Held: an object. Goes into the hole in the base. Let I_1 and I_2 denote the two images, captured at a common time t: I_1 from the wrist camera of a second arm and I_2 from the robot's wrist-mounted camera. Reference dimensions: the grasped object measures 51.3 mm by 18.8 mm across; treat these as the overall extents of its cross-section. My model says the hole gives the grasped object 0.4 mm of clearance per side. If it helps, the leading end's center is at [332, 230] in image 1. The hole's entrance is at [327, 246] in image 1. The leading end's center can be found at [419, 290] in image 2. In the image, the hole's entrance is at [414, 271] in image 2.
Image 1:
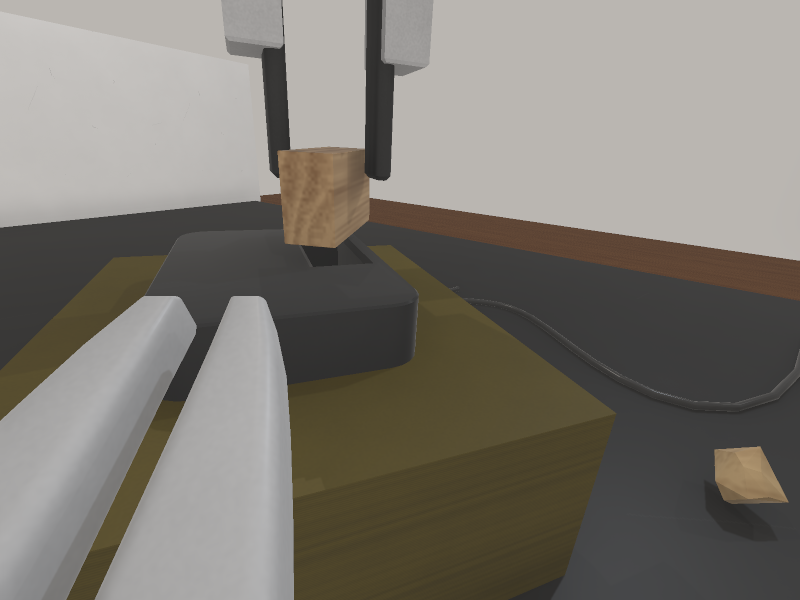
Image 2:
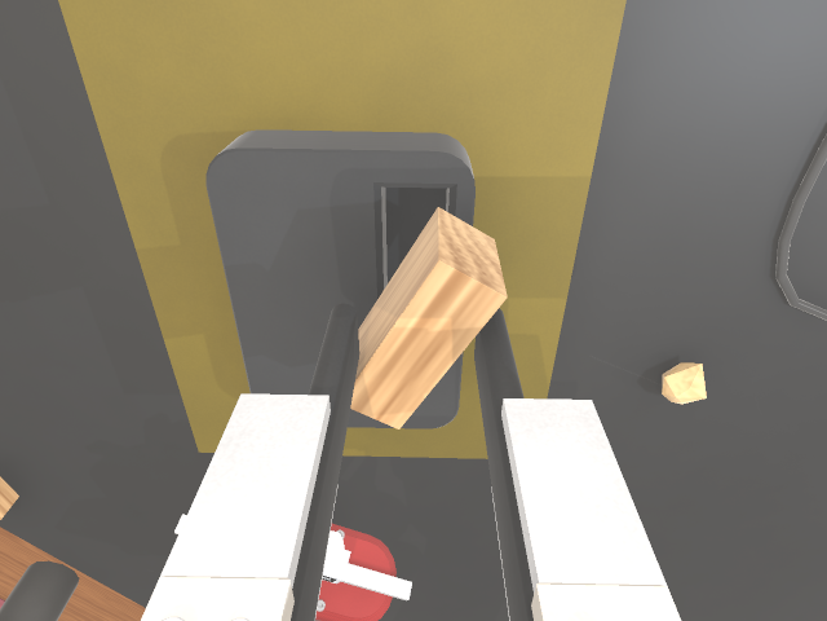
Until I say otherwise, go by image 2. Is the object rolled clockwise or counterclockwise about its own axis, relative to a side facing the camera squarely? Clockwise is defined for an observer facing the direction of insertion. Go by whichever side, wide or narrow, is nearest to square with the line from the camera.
Clockwise

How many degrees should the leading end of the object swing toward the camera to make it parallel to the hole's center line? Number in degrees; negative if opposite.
-1

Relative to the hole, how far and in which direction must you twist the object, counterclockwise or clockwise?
Twist it 30° counterclockwise.

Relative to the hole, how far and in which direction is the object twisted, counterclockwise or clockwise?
It's twisted 30° clockwise.

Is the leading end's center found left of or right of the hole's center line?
Right

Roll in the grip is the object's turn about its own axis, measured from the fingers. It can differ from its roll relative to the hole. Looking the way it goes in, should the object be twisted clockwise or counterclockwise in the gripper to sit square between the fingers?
It should be twisted counterclockwise in the gripper.

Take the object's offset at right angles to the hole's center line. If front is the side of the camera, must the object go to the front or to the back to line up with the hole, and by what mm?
To the front, 3 mm.

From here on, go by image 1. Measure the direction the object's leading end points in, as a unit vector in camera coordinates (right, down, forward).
[-0.05, 0.91, 0.40]

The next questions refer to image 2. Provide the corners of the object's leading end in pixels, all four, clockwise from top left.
[438, 206], [494, 239], [404, 360], [353, 336]

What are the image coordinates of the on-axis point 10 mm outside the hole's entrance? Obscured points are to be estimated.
[413, 287]

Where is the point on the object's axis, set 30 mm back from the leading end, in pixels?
[416, 352]

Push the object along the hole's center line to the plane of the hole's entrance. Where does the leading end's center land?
[419, 279]

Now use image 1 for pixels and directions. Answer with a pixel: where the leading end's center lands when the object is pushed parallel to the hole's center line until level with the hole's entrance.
[333, 247]

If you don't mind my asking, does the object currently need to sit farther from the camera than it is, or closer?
farther

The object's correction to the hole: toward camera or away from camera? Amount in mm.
Away from camera, 2 mm.
